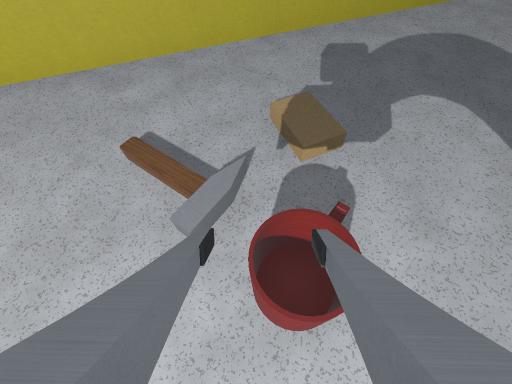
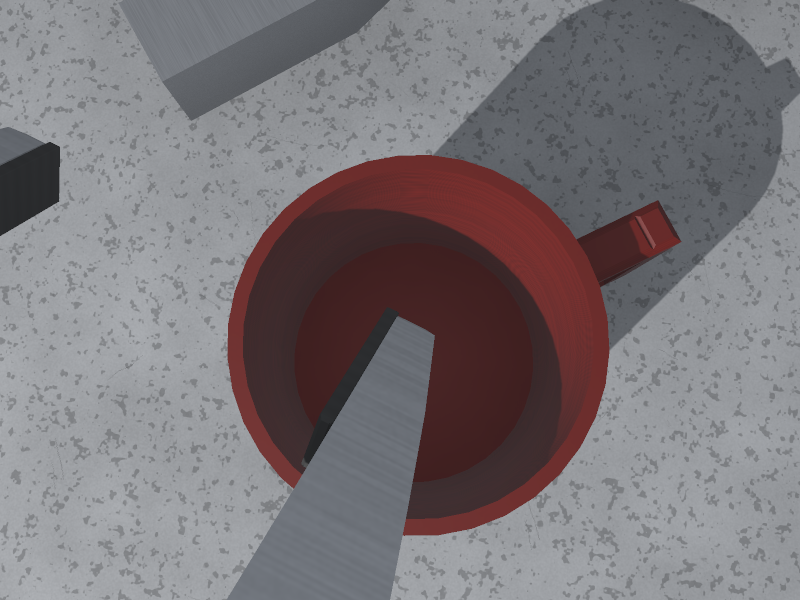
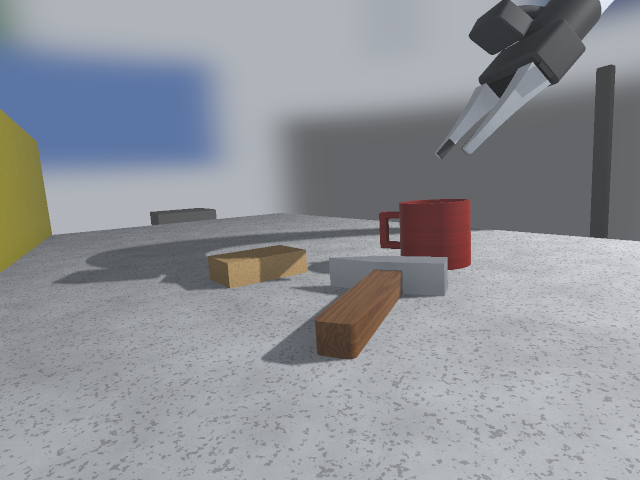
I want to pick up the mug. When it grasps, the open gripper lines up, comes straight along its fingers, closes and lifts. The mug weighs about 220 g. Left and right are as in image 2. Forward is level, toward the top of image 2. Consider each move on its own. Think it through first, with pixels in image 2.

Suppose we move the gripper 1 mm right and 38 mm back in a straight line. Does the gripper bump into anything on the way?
Path of the gripper's tip: [216, 250] to [215, 509]
Height above the table: 134 mm to 134 mm
Nothing is in the way.
Answer: No.

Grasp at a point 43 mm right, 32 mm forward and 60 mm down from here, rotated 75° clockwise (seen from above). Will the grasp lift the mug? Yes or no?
Open fingertips: [445, 283] and [486, 71]
Their height above the table: 74 mm
Way in: clear.
The fingers overlap it by 12 mm from their tips.
Width at the pads: 3 mm
Once gripped, the pads press on it head-on.
Weight: about 220 g
Center of mass: [432, 344]
The pads can hold that.
Answer: Yes

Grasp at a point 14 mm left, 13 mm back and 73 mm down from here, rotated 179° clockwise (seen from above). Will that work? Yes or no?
Open fingertips: [141, 318] and [333, 411]
Their height above the table: 61 mm
Way in: clear.
The fingers overlap it by 31 mm from their tips.
Width at the pads: 12 mm
Once gripped, the pads press on it about 10° from head-on.
Weight: about 220 g
Center of mass: [432, 344]
The pads can hold that.
Answer: Yes

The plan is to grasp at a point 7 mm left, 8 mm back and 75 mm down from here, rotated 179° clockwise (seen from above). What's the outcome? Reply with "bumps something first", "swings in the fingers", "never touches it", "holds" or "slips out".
Open fingertips: [172, 302] and [362, 393]
Their height above the table: 59 mm
Way in: clear.
The fingers overlap it by 32 mm from their tips.
Width at the pads: 8 mm
Once gripped, the pads press on it about 5° from head-on.
Weight: about 220 g
Center of mass: [432, 344]
The pads can hold that.
Answer: holds
